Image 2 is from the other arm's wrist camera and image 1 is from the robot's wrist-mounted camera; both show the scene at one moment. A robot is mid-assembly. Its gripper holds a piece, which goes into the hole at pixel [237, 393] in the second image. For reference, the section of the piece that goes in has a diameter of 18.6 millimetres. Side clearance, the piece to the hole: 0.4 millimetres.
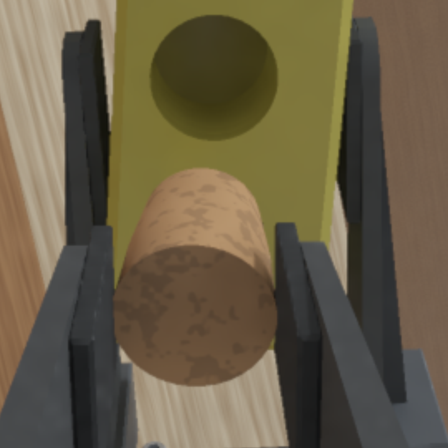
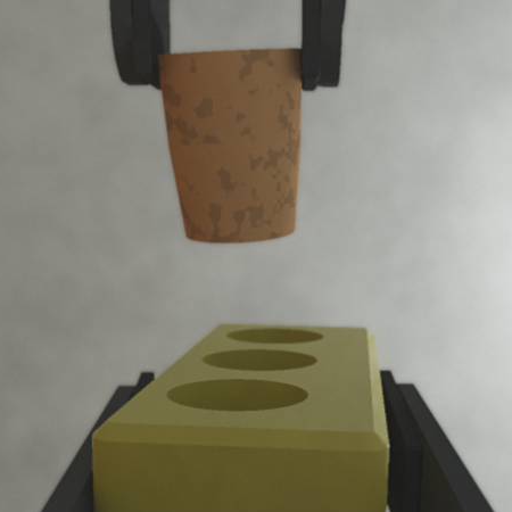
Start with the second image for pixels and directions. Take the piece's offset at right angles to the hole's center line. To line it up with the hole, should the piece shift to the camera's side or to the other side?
the camera's side
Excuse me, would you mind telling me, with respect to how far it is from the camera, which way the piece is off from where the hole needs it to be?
Too far from the camera
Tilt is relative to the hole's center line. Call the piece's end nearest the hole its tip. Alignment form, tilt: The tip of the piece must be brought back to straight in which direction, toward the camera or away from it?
The tip must be brought back 9° toward the camera.
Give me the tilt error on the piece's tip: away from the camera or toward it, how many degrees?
Away from the camera, 9°
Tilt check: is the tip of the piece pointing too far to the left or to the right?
right
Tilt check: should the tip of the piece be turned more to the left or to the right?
left
